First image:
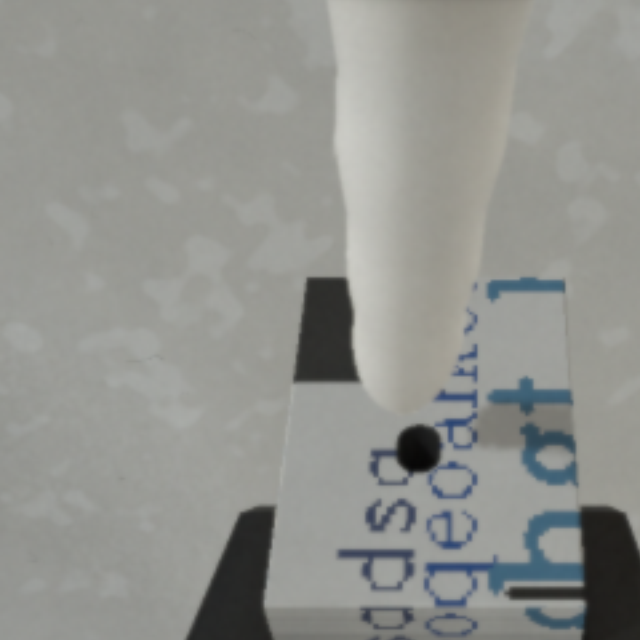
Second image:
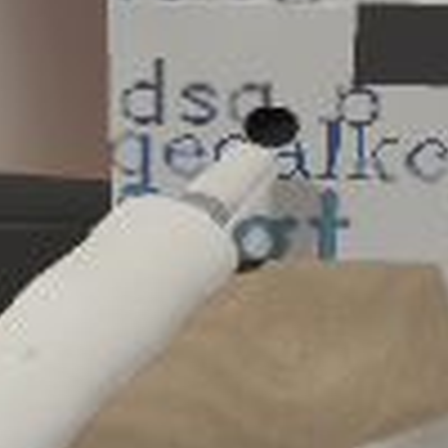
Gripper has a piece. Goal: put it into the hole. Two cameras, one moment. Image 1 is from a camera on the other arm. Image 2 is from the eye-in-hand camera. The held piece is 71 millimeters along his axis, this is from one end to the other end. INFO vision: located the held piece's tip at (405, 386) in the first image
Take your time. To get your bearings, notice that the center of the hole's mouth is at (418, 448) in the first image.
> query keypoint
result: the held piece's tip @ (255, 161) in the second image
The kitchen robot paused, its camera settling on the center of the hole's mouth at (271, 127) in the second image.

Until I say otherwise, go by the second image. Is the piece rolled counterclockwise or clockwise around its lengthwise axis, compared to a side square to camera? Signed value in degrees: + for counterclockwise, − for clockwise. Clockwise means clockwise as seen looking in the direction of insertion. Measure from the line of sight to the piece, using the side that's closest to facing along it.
35
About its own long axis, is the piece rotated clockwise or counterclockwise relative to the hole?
clockwise
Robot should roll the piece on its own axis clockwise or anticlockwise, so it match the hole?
anticlockwise
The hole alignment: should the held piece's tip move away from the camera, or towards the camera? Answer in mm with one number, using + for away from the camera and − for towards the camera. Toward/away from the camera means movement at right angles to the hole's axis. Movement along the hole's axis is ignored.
1
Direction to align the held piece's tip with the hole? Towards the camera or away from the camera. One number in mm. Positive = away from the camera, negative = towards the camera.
1
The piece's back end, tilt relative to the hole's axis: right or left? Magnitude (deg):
left, 24°
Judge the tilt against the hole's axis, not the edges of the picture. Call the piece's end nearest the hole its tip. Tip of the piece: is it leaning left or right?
Right.
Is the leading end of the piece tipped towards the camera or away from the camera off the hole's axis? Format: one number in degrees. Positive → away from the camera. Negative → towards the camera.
-6
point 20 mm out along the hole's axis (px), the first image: (406, 264)
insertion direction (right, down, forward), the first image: [0.00, 0.63, 0.78]
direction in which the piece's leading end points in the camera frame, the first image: [-0.08, 0.25, 0.96]
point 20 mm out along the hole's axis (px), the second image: (265, 224)
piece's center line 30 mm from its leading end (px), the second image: (71, 339)
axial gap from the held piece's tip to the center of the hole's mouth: 9 mm
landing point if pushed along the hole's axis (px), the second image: (257, 120)
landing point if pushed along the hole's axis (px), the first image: (411, 460)
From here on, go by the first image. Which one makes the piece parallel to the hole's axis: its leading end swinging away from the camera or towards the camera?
towards
